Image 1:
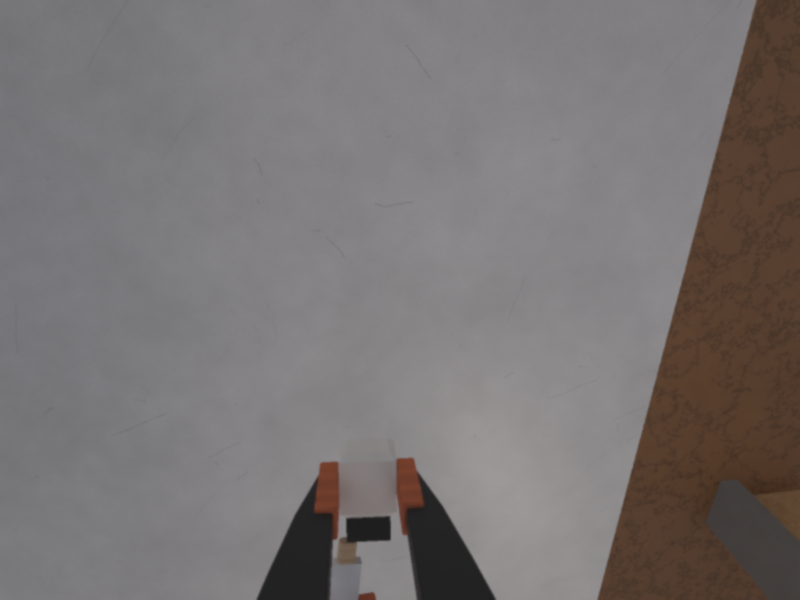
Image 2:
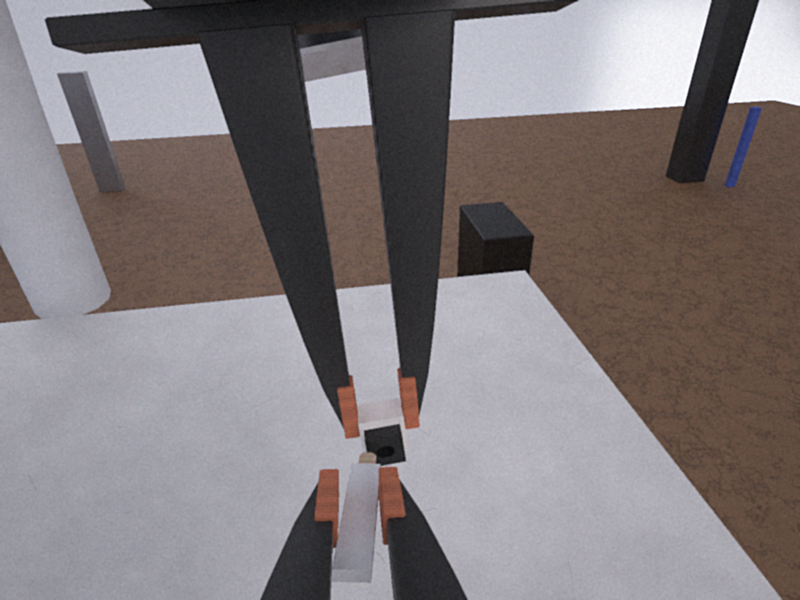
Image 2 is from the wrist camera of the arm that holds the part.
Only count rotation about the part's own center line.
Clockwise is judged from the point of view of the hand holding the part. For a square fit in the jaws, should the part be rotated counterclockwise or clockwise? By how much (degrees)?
0 deg
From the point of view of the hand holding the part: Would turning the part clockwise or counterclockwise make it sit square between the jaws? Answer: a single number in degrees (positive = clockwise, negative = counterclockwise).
0
